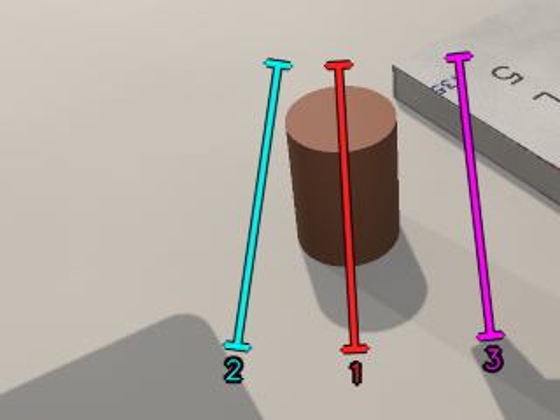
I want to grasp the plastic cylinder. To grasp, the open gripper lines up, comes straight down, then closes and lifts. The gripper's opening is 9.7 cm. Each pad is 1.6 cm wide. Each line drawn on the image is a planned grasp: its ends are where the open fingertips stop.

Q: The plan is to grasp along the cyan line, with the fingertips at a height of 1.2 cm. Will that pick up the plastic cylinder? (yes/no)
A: no
